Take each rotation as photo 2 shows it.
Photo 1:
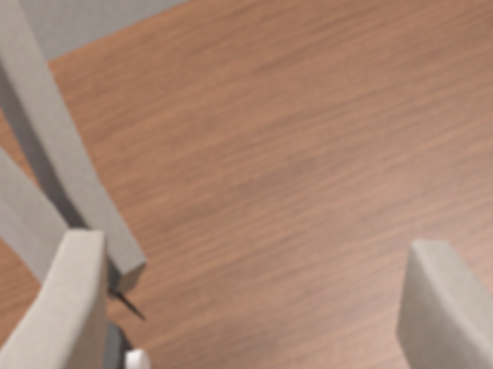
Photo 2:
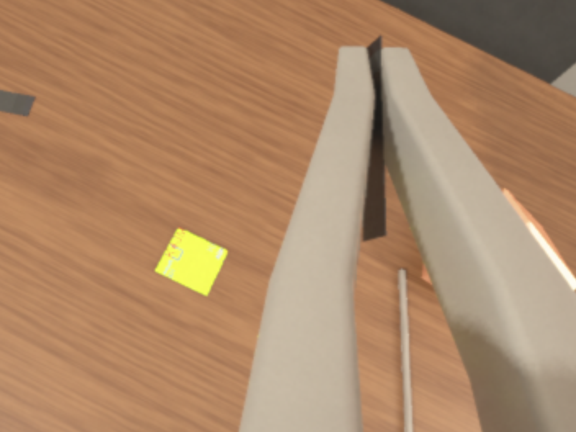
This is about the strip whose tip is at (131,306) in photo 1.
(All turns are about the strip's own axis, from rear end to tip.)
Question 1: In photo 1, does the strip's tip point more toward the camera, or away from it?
Toward

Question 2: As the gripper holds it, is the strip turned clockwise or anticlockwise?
Clockwise

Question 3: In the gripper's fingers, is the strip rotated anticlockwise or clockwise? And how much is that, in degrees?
20° clockwise
